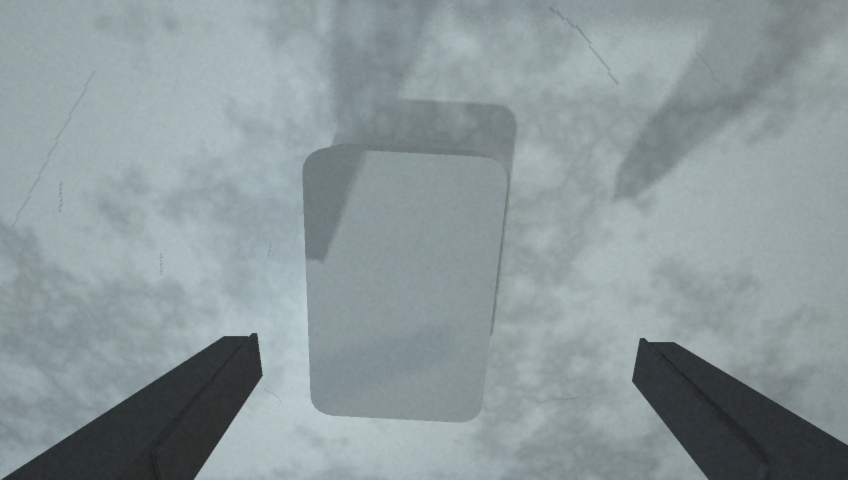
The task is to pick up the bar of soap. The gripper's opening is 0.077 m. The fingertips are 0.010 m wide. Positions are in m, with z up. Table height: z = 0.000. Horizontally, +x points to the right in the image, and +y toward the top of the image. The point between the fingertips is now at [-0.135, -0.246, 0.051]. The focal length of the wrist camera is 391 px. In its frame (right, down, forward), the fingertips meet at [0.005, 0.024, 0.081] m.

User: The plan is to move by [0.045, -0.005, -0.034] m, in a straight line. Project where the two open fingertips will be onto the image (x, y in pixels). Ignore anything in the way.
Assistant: [463, 305] and [730, 309]

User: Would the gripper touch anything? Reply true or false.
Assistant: true
